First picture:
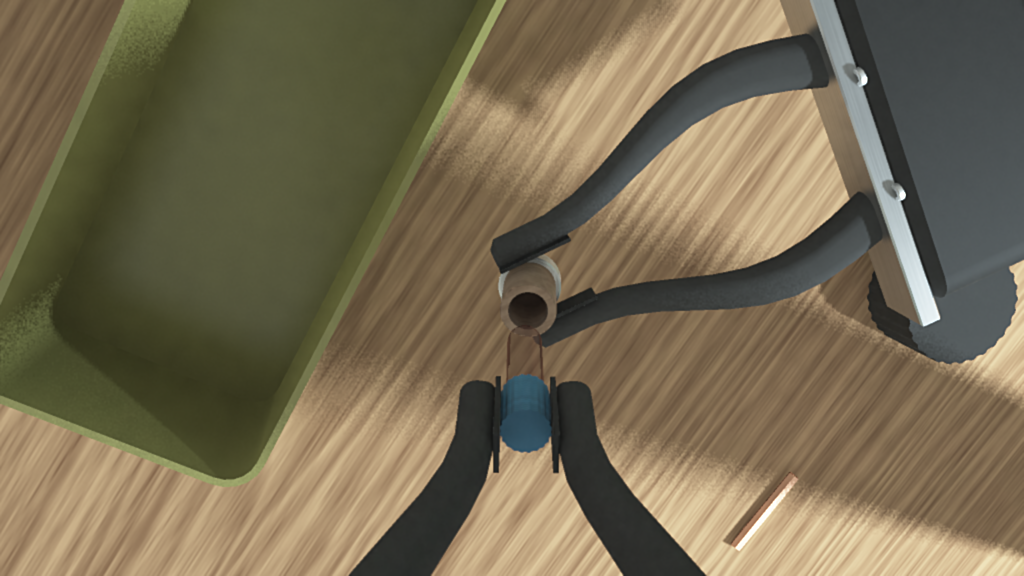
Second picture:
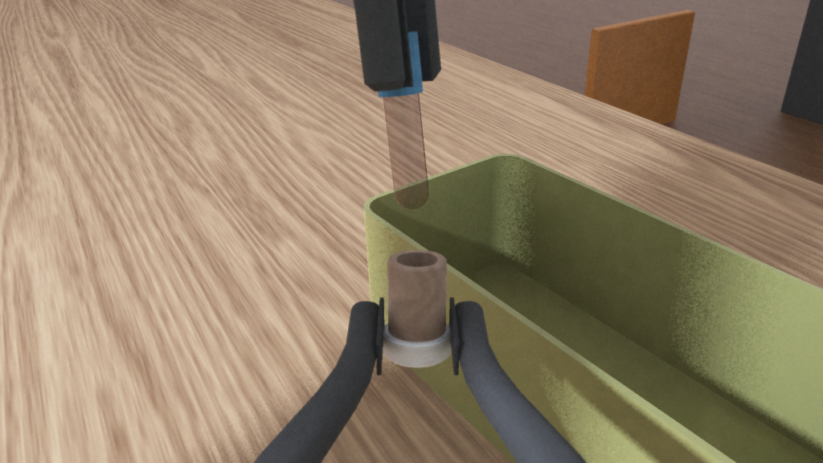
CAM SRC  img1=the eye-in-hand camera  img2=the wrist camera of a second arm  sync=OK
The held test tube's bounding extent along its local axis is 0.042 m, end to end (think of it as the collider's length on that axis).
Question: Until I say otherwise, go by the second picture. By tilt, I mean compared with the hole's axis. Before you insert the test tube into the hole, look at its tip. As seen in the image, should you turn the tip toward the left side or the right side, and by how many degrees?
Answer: The left side, 6 degrees
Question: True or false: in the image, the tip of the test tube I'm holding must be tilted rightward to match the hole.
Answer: False
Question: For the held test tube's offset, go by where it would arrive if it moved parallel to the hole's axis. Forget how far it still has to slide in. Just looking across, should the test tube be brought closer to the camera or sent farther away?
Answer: closer
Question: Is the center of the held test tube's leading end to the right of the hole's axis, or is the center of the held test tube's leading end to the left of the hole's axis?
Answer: Left
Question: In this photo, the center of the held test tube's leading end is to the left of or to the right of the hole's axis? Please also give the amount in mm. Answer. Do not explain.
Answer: 1.0 mm left
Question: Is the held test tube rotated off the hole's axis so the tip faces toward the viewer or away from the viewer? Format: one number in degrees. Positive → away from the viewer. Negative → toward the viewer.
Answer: -1
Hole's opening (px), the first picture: x=528, y=310
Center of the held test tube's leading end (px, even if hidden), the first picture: x=524, y=334
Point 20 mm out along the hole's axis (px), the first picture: x=526, y=339
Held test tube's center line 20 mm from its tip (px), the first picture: x=524, y=375
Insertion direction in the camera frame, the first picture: [0.05, -0.32, 0.95]
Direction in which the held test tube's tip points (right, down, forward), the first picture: [0.01, -0.42, 0.91]
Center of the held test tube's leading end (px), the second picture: x=413, y=208
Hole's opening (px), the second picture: x=417, y=259
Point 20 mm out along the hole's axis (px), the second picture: x=417, y=183
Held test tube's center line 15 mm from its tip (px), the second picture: x=406, y=149
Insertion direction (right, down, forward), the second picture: [0.00, 0.95, 0.30]
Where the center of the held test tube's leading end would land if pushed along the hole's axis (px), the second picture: x=413, y=257
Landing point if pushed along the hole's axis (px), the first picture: x=525, y=315
